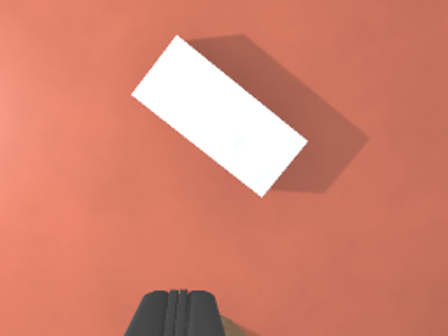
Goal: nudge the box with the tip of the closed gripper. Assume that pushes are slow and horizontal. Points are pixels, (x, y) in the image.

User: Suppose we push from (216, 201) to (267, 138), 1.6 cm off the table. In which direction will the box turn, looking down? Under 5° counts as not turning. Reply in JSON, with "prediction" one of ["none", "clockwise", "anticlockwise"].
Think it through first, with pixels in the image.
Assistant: In the image, it goes mostly up.
The center of mass is at (220, 117).
The push's line passes right of the center of mass.
Pushing up, right of the center of mass, turns it counterclockwise.
Answer: {"prediction": "anticlockwise"}
